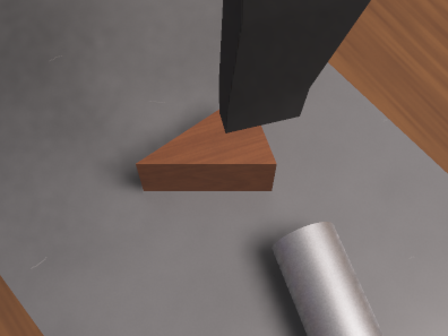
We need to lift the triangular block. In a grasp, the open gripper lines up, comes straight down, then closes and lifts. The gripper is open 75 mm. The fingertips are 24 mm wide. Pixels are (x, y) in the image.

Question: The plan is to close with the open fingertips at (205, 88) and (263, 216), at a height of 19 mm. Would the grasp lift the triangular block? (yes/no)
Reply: yes
